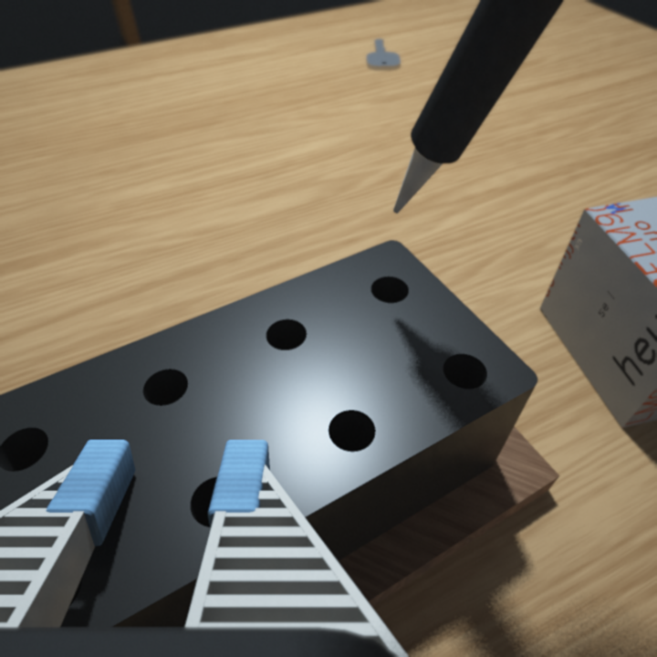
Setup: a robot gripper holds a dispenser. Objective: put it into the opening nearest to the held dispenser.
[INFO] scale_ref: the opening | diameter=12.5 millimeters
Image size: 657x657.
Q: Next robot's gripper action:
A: Swing the dispenser's rear end 18° left and 8° away from the camera, pivoting on its tip. Then guide it straight in.
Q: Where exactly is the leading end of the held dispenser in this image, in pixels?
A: [396, 210]
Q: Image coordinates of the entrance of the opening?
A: [389, 289]
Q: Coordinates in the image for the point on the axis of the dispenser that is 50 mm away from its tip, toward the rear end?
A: [493, 47]
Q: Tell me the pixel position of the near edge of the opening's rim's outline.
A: [388, 303]
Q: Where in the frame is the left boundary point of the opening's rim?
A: [370, 287]
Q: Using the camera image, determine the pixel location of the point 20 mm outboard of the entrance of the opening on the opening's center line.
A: [395, 242]
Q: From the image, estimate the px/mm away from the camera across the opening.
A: 2.2
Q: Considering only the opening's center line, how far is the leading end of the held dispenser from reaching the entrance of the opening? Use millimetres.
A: 31 mm
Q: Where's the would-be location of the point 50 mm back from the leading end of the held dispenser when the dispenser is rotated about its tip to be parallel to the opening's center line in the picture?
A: [417, 15]
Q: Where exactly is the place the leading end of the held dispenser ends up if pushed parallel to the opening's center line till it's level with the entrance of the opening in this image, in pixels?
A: [387, 287]
